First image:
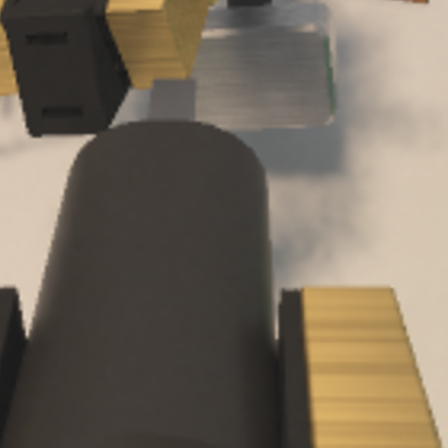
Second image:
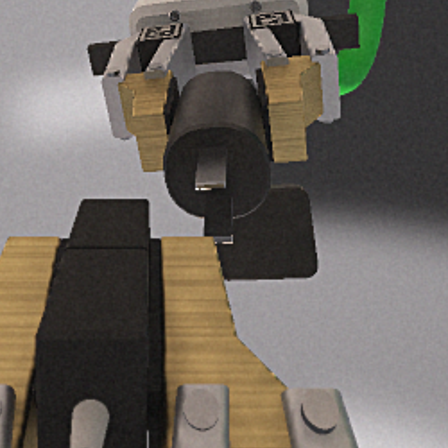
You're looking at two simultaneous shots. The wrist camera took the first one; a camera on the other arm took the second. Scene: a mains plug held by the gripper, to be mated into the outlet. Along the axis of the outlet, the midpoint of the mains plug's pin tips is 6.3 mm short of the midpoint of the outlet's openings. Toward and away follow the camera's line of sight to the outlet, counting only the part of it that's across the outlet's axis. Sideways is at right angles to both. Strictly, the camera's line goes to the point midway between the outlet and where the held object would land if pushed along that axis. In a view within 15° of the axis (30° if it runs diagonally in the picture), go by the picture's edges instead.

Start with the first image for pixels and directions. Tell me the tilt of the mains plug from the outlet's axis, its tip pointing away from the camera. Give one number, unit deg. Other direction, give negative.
-0.9
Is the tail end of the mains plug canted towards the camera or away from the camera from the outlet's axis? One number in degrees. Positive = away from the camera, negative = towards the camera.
0.9
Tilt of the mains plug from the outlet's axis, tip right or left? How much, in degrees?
10.0° left
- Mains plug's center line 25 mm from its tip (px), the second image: (216, 160)
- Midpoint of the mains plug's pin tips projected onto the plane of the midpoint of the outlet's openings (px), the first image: (184, 96)
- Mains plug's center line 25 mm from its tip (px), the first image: (164, 237)
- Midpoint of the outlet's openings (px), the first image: (54, 76)
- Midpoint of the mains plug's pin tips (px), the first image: (176, 117)
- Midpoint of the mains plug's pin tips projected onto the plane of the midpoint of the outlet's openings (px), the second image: (217, 228)
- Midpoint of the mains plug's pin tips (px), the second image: (214, 213)
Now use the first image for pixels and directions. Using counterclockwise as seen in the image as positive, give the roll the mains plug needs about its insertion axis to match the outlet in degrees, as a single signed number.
8.0
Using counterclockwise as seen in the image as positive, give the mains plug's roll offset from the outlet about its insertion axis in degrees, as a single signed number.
-8.0
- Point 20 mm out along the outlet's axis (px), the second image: (122, 206)
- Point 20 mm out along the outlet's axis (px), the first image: (7, 143)
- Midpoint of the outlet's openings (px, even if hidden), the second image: (115, 250)
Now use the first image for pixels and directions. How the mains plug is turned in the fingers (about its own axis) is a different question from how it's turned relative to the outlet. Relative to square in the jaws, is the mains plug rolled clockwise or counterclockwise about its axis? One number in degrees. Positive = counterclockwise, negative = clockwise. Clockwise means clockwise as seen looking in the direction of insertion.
0.0
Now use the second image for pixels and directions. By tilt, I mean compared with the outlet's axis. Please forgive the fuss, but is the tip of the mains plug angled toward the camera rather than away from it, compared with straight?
No
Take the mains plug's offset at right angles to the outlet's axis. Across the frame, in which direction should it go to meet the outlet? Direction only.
left
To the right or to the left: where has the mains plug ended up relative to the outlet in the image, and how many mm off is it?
To the right, 20.4 mm
